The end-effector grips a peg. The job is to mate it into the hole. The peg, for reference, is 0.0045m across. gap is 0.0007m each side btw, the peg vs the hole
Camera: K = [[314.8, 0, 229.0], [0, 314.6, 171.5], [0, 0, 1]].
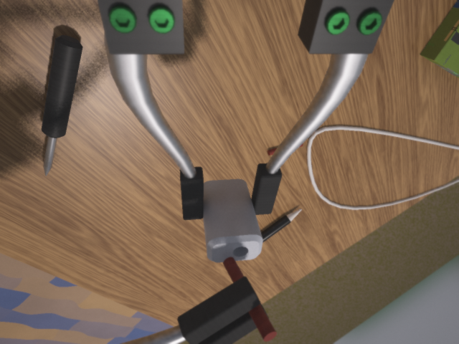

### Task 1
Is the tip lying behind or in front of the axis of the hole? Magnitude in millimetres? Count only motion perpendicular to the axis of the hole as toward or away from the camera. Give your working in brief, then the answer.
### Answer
Tip at (228, 261), hole at (240, 251)
Gap along the axis ≈ 0.7 mm
Pushed straight in, it lands at (228, 259)
Its miss has a component of 5.5 px away from the viewer
Scale that way ≈ 1.64 px/mm
Offset = 5.5 / 1.64 = 3.4 mm
So: 3.4 mm behind
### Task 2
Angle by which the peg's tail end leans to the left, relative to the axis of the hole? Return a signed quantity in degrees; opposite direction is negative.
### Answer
-16
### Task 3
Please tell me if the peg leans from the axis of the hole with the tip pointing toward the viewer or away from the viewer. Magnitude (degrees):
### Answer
2° away
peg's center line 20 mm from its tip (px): (253, 306)
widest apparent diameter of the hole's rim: 16 px
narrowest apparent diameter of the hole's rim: 10 px
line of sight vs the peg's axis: 54°
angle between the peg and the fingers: 90°
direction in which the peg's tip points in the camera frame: [-0.40, -0.51, 0.76]
